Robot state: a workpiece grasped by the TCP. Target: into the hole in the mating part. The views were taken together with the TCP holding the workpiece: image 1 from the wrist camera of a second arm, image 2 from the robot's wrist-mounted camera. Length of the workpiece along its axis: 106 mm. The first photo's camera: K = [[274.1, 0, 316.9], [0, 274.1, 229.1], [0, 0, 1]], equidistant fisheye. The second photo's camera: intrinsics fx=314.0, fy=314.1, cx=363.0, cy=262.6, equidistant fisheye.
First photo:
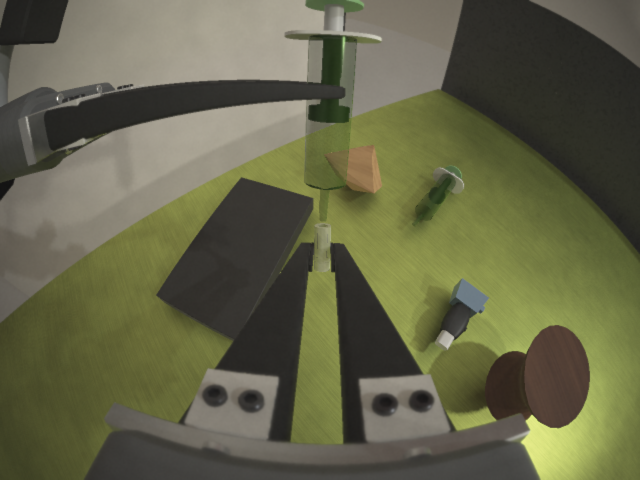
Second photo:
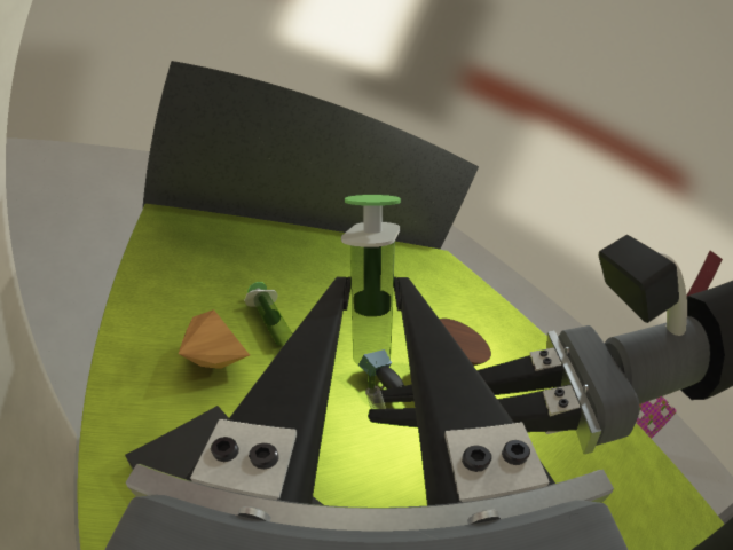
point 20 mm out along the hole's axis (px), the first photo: [323, 188]

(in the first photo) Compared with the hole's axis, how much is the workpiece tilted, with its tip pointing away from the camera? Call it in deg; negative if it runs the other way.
14

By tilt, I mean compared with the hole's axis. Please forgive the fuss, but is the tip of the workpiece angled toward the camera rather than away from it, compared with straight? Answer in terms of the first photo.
No
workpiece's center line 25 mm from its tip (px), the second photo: [371, 352]

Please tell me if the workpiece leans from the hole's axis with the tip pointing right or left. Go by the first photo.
left

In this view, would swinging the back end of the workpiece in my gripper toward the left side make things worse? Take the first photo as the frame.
No
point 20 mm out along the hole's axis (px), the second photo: [364, 364]
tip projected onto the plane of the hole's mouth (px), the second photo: [372, 390]
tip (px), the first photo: [322, 219]
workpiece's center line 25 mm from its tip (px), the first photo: [325, 174]
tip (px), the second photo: [371, 386]
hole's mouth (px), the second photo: [372, 390]
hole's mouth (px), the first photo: [322, 225]
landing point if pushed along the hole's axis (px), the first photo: [322, 225]

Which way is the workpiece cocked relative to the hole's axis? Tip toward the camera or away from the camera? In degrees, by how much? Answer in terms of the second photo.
4 degrees away
